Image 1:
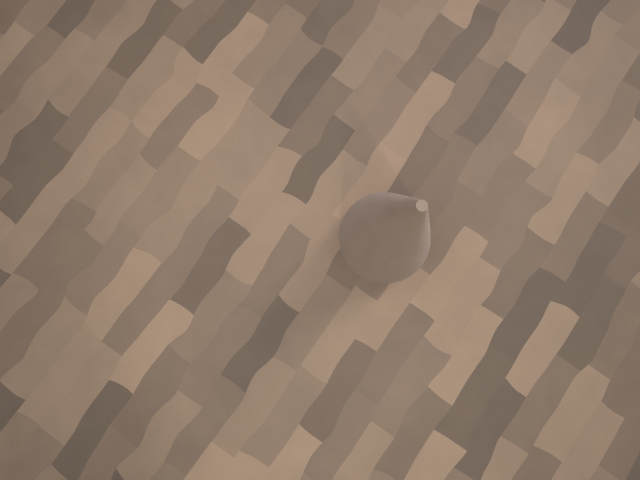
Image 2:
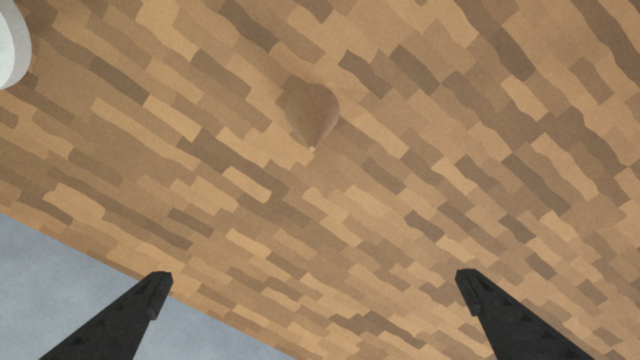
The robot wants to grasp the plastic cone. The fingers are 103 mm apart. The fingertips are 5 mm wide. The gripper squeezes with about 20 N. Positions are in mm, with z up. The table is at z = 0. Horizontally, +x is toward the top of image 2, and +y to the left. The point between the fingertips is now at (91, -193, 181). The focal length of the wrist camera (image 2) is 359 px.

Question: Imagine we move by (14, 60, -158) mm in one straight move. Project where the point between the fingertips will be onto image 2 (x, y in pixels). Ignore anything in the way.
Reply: (231, 106)

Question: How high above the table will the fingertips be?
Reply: 24 mm

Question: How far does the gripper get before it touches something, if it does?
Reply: About 138 mm

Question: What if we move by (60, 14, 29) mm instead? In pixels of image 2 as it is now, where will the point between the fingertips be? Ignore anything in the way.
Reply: (247, 163)
